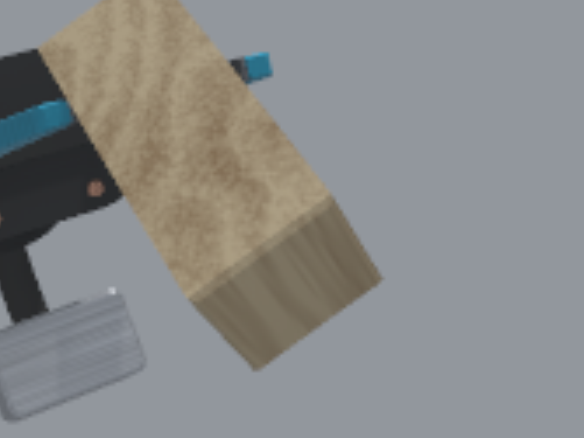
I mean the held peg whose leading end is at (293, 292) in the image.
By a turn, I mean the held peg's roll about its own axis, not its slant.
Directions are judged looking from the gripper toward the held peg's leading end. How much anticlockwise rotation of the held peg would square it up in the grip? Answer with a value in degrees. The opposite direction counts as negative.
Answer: 32

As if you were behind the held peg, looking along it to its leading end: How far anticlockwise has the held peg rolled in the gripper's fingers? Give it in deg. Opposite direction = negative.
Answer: -32

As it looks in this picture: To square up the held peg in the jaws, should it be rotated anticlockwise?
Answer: No

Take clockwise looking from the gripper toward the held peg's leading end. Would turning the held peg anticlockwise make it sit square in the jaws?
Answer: Yes

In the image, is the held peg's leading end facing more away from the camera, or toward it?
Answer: Toward
